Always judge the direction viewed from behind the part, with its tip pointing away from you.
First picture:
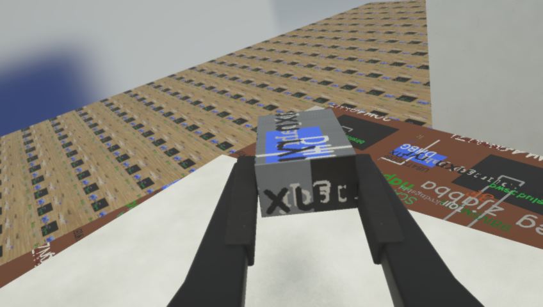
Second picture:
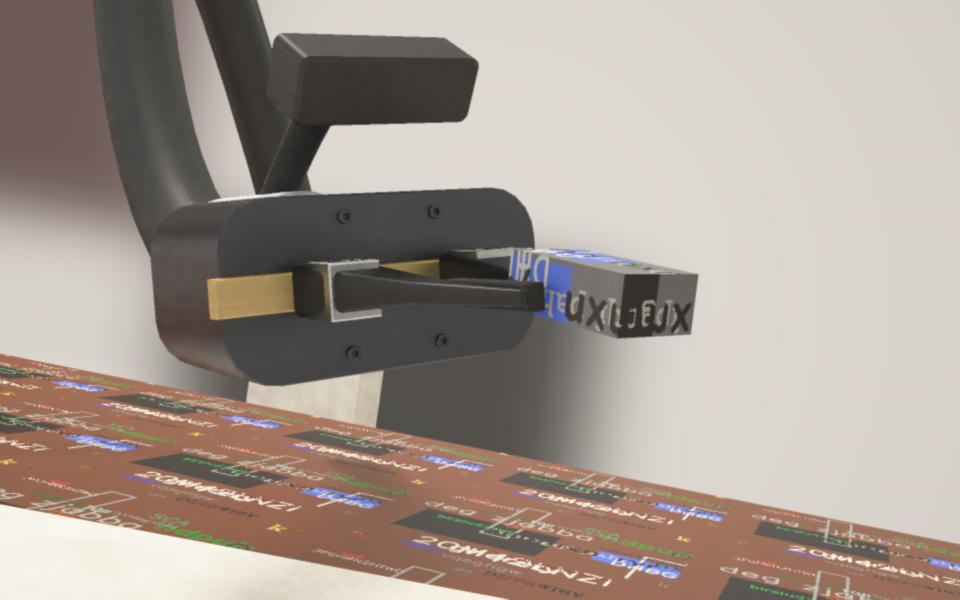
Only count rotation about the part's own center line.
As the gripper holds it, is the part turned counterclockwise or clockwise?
counterclockwise
